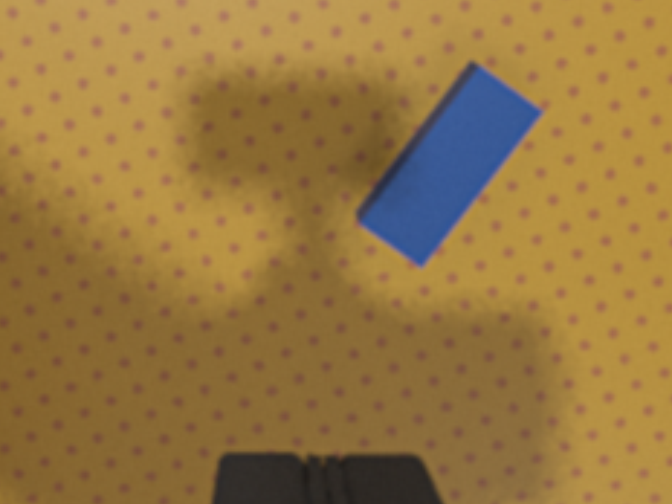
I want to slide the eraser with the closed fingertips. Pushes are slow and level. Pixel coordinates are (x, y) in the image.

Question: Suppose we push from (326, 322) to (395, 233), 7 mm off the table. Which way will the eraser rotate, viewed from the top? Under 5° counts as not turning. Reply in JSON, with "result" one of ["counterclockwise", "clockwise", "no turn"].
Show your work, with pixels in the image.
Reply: In the image, it goes mostly up.
The center of mass is at (446, 163).
The push's line passes through the center of mass.
Pushing up, through the center of mass, slides it with almost no turn.
Answer: {"result": "no turn"}
